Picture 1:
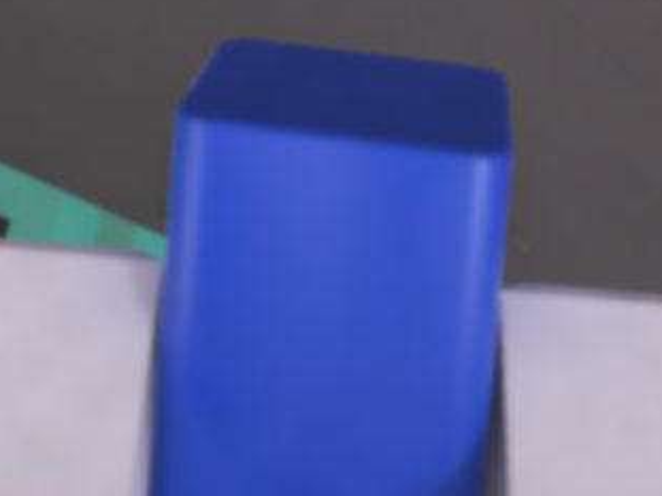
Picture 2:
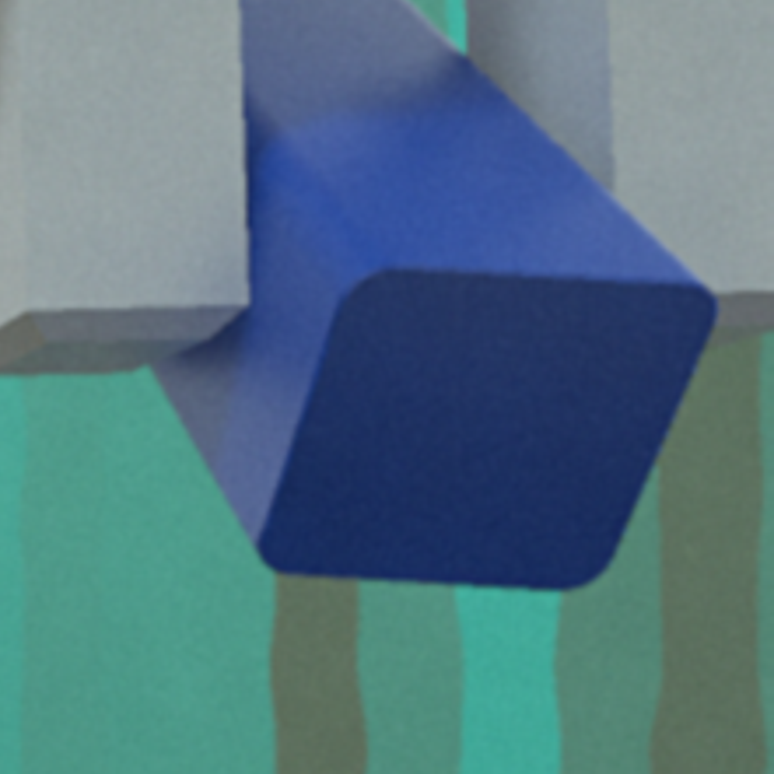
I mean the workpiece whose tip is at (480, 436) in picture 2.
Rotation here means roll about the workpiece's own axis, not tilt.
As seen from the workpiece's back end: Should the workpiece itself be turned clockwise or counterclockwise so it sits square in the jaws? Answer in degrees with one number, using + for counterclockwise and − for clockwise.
-4.4
